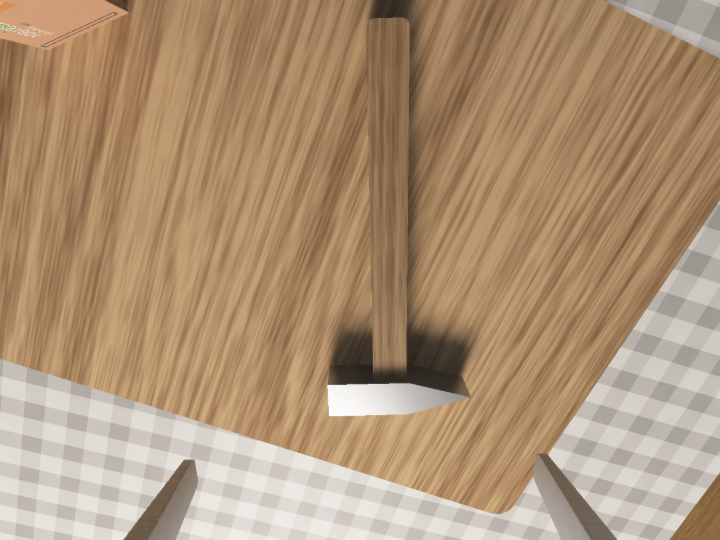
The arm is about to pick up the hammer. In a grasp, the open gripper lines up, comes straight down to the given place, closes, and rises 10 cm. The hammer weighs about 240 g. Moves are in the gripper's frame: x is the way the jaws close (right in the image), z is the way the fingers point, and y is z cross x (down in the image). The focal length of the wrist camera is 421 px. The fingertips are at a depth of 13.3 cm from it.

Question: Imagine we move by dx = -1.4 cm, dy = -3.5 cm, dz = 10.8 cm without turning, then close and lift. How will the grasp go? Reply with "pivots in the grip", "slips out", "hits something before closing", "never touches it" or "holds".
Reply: pivots in the grip
